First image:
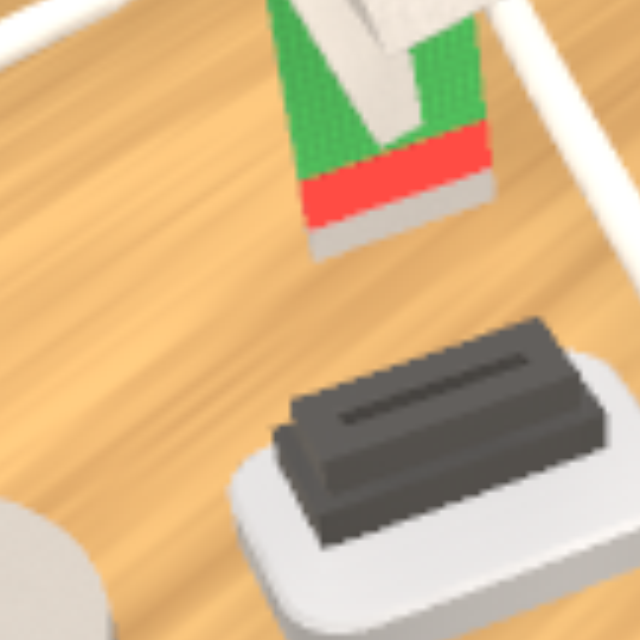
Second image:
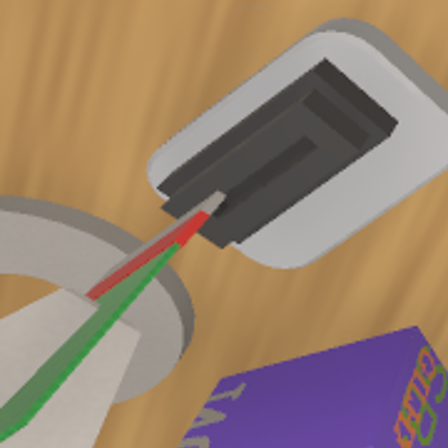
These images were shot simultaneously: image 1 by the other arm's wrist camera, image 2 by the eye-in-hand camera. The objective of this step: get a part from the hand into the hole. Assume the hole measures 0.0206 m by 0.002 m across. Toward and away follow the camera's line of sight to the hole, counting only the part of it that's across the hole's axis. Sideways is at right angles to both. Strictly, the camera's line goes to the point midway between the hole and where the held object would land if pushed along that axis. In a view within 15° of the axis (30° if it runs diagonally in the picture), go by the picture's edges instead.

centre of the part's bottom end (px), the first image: (404, 227)
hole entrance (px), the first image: (434, 386)
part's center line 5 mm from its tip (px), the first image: (398, 188)
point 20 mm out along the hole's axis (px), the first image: (417, 237)
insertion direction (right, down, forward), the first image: [0.02, 0.83, 0.56]
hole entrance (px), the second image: (260, 179)
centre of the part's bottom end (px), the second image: (167, 233)
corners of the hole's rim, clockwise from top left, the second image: (204, 211), (304, 137), (316, 146), (216, 219)
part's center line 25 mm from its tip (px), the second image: (23, 391)
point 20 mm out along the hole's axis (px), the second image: (190, 262)
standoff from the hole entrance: 18.2 mm
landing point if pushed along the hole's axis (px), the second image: (234, 160)
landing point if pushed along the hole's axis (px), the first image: (419, 362)
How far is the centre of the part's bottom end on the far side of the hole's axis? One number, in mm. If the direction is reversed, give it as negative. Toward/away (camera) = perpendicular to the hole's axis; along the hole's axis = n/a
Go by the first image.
4.0
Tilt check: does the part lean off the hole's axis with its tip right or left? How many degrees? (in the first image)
right, 2 degrees
